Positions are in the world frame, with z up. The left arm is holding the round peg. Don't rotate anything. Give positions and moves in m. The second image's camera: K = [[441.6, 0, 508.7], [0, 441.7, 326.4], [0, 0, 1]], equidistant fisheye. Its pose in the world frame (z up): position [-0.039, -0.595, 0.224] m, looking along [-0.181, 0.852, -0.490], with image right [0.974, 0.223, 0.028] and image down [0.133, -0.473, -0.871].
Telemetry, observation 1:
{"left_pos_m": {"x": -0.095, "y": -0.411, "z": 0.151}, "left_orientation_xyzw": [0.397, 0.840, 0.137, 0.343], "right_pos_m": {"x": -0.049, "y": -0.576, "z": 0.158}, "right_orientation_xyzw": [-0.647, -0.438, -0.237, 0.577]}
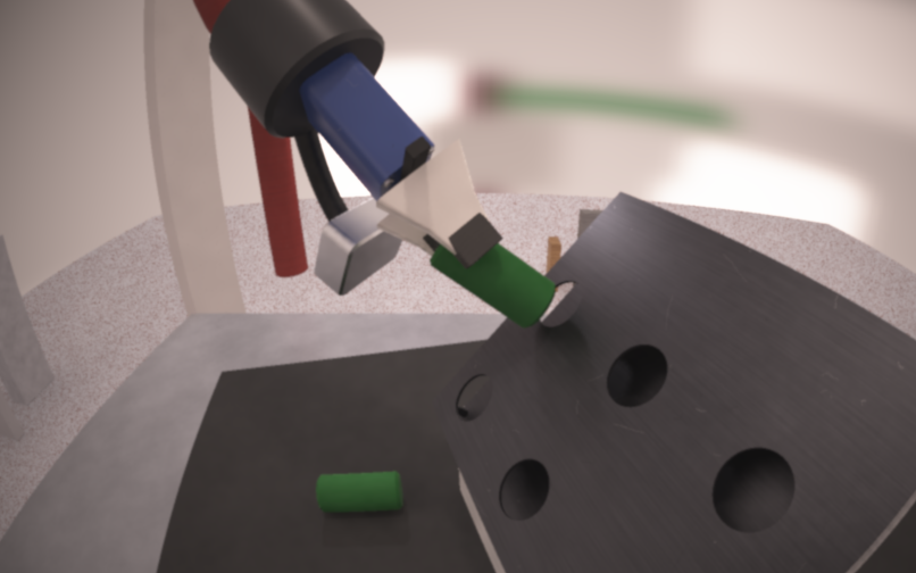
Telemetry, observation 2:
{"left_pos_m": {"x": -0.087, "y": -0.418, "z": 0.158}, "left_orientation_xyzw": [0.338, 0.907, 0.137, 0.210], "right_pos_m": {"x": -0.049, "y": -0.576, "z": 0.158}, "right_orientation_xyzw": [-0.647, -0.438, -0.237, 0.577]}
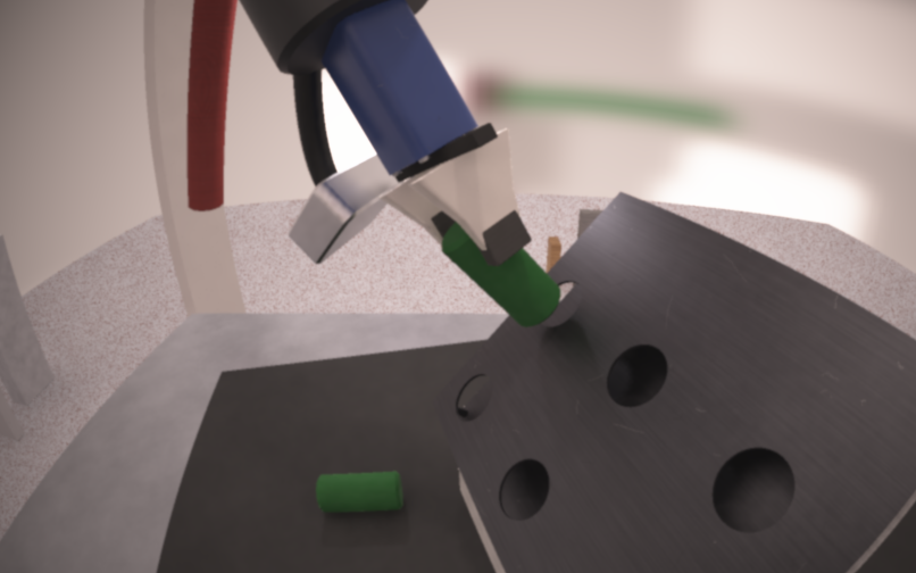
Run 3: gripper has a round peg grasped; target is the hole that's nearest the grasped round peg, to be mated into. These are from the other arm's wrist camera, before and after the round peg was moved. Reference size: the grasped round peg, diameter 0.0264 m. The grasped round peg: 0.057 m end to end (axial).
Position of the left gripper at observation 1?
{"x": -0.095, "y": -0.411, "z": 0.151}
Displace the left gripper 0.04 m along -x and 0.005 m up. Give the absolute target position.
{"x": -0.127, "y": -0.418, "z": 0.163}
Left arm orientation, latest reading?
[0.338, 0.907, 0.137, 0.210]
